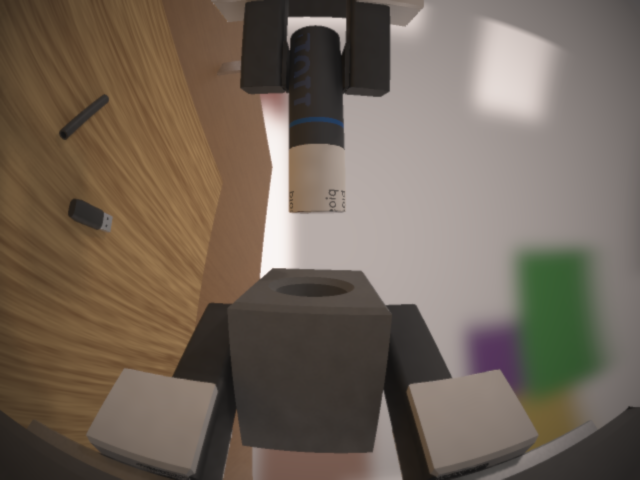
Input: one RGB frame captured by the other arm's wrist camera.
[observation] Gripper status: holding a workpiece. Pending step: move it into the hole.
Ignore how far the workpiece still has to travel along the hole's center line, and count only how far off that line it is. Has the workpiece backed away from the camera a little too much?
Yes
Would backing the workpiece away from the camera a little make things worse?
Yes
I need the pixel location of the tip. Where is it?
(317, 212)
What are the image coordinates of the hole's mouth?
(311, 285)
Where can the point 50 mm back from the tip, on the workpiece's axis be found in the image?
(315, 71)
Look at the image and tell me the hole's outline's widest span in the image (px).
73 px
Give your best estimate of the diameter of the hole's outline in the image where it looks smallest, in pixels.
17 px
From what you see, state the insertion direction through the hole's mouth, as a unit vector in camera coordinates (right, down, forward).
[-0.03, 1.00, 0.07]
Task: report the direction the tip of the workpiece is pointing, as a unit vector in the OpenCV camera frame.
[0.02, 1.00, 0.07]
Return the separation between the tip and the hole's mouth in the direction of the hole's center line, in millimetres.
20.0 mm
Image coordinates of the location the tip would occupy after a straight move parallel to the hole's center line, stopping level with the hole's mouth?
(315, 274)
